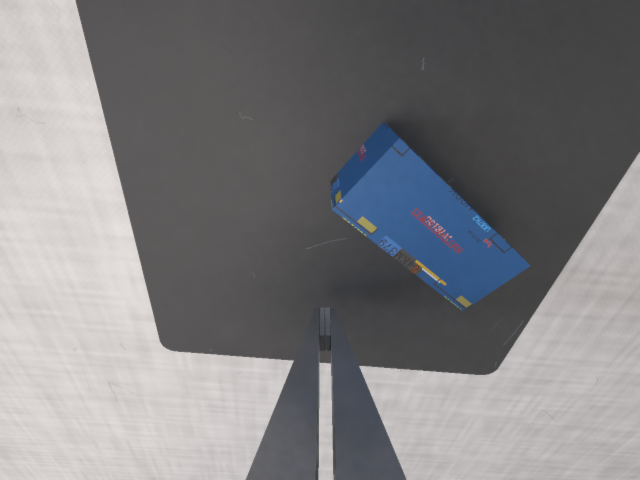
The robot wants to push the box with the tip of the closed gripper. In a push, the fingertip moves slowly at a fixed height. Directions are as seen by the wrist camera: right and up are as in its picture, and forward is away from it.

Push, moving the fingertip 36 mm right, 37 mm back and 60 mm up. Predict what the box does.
It slides, and turns clockwise by about 50° (seen from above).

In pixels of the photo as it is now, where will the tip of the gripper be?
(433, 164)

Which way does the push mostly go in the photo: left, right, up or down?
up

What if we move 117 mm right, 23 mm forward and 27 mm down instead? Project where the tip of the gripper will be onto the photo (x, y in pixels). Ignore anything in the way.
(542, 354)

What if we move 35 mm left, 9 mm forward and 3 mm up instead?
(254, 305)

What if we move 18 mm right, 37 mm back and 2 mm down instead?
(381, 348)

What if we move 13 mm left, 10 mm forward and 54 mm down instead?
(299, 419)

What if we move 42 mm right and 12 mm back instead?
(424, 322)

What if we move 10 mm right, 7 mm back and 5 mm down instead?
(348, 329)
